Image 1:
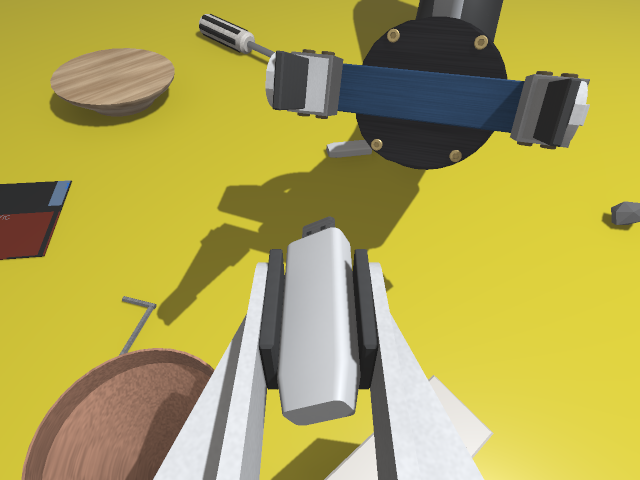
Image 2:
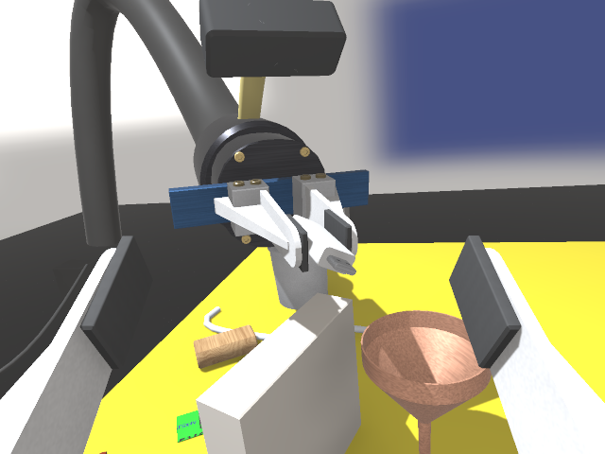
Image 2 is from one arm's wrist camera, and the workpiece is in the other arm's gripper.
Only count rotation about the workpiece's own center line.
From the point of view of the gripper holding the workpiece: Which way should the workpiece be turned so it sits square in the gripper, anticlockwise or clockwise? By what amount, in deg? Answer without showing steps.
28 degrees clockwise
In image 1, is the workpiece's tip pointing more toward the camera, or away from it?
Away
